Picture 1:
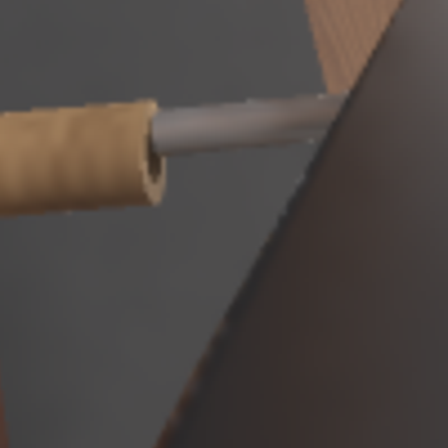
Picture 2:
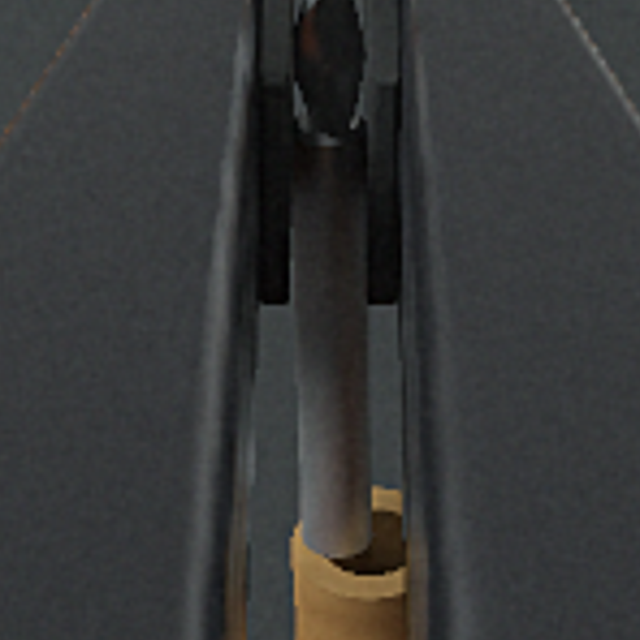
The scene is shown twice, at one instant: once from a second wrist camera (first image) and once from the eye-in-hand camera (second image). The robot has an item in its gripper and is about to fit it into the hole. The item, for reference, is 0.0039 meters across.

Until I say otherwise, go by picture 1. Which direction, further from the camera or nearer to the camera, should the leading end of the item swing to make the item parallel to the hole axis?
Further
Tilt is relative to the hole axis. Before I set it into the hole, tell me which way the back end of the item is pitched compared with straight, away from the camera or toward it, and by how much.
Away from the camera by 3.1°
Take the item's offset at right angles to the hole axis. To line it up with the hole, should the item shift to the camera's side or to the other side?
the other side
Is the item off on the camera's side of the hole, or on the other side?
the camera's side
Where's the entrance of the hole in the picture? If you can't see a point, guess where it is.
(153, 152)
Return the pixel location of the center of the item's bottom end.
(152, 134)
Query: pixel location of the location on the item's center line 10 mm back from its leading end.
(269, 122)
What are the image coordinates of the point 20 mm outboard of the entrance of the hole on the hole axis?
(385, 132)
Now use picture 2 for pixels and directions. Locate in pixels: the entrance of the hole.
(371, 541)
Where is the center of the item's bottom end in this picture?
(337, 540)
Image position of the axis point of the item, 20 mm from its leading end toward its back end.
(330, 226)
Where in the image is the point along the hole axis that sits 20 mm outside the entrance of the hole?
(358, 239)
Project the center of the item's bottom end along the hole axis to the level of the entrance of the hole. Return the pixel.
(337, 543)
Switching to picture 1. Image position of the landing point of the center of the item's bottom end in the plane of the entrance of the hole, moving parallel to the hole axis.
(149, 134)
